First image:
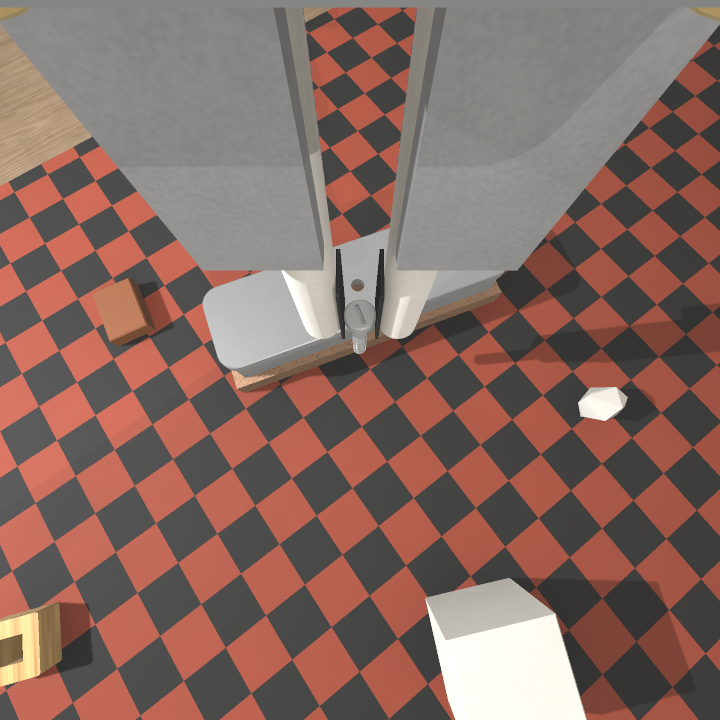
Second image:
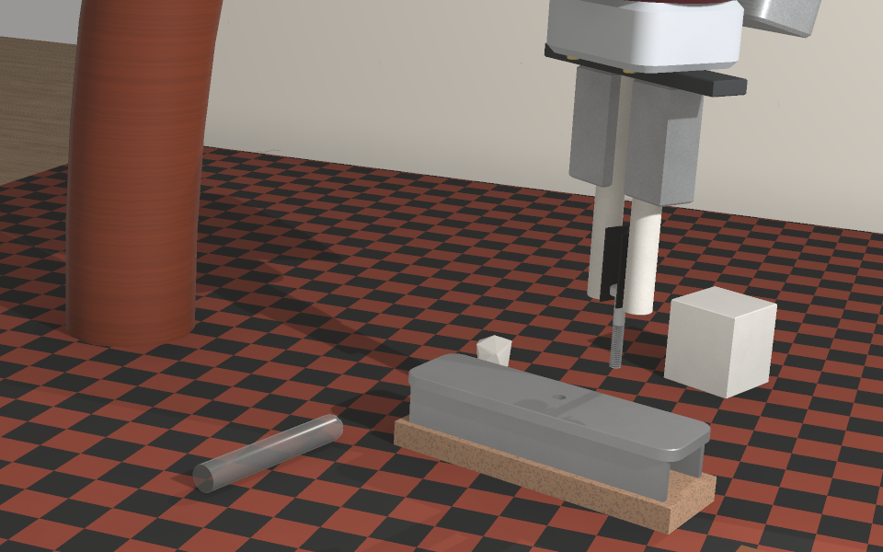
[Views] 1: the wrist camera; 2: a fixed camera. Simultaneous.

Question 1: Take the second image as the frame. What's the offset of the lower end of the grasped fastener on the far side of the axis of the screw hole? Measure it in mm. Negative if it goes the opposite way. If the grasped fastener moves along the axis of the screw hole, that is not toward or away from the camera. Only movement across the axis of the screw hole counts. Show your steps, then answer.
The second image: bottom at [615, 366], screw hole at [559, 397]
The first image: bottom at [359, 347], screw hole at [357, 285]
Let g be the gap along the axis, d the offset away from the second image's camera, and s the offset to the right in the second image
s ≈ 21.8 mm
In the second image it looks 14.5 mm out along the axis: 0.94 g + 0.35 d - 0.01 s = 14.5
In the first image it looks -23.1 mm out along the axis: 0.43 g - 0.6 d - 0.68 s = -23.1
Solving: g = 8.3 mm, d = 19.7 mm
Answer: 19.7
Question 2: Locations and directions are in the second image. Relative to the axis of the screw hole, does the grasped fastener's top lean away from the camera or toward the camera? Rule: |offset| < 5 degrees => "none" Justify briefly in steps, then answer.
If it were straight, the grasped fastener would be seen about 71° from end-on
It's seen about 71° from end-on
Its top leans 71 - 71 = 0°
Answer: none
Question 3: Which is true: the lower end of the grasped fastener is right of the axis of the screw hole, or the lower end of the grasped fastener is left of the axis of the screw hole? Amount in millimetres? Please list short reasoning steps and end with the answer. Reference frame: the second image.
Bottom at [615, 366], screw hole at [559, 397]
Gap along the axis ≈ 8.2 mm
Pushed straight in, it lands at [613, 385]
Its miss has a component of 53.2 px right
Scale that way ≈ 2.44 px/mm
Offset = 53.2 / 2.44 = 21.8 mm
Answer: right, 21.8 mm
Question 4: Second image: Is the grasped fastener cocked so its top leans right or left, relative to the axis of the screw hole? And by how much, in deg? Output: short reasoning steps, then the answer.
Bottom at [615, 366]
20 mm back along its center line: [619, 320]
If it were straight, that would be at [619, 321]
The difference has a component of 0.1 px left
At about 2.44 px/mm, that's 0.1 / 2.44 = 0.0 mm
Its top leans asin(0.0 / 20) = 0° that way
Answer: 0 degrees
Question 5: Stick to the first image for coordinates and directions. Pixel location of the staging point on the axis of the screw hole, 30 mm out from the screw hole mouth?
[357, 246]
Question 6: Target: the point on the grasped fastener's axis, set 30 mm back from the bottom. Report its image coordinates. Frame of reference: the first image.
[359, 319]
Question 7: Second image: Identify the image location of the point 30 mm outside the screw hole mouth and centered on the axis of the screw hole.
[564, 327]
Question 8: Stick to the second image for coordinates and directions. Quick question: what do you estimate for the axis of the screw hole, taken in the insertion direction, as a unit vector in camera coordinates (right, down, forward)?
[-0.05, 0.96, 0.28]
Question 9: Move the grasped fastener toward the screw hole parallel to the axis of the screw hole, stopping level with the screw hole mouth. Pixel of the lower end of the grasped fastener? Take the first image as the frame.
[359, 353]
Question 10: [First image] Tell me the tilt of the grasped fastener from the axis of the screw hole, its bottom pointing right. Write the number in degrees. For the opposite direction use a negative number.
0
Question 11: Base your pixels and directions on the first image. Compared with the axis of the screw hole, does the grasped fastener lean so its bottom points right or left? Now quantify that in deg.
0 degrees
